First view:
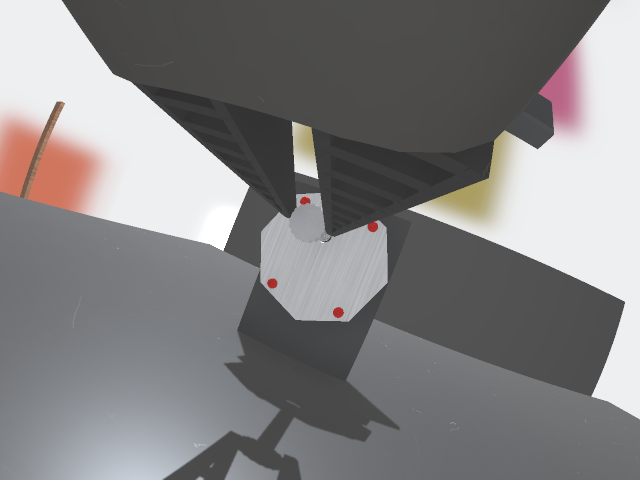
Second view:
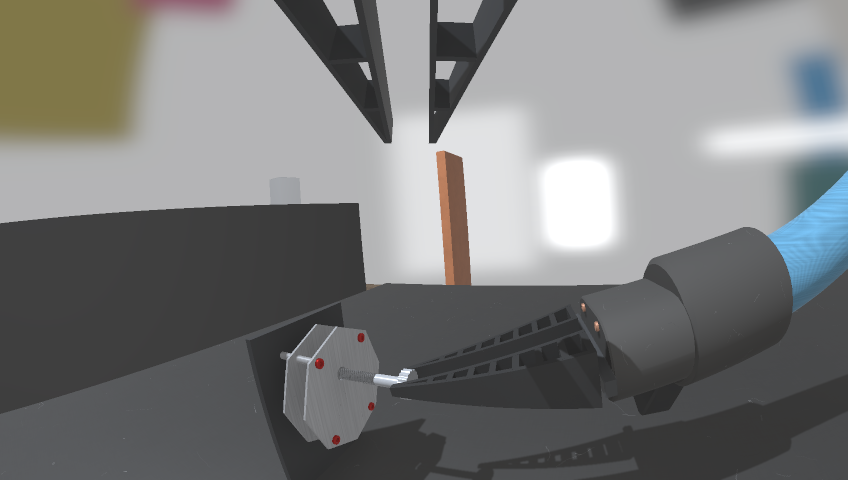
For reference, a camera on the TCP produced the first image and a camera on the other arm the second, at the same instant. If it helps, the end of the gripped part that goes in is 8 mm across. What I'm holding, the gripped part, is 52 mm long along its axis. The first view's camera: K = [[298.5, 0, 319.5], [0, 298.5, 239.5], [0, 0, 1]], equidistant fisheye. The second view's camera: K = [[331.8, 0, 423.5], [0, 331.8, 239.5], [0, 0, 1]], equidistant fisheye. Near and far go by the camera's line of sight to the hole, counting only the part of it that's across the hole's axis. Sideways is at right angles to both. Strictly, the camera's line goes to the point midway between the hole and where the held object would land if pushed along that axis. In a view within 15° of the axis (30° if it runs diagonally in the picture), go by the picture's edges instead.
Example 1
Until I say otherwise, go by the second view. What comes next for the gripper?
It's lined up and straight, so guide it straight in.
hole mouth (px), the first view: (324, 235)
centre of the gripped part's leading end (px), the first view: (324, 235)
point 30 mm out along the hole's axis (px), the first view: (315, 228)
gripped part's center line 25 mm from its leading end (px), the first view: (317, 230)
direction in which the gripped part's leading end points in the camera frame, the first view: [0.18, 0.11, 0.98]
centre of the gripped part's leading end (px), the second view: (342, 373)
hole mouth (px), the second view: (341, 373)
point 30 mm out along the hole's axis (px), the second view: (380, 380)
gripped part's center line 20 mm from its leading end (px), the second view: (367, 377)
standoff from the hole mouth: 0.2 mm
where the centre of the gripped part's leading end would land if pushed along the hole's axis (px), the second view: (341, 373)
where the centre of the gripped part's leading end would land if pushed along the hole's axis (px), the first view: (324, 235)
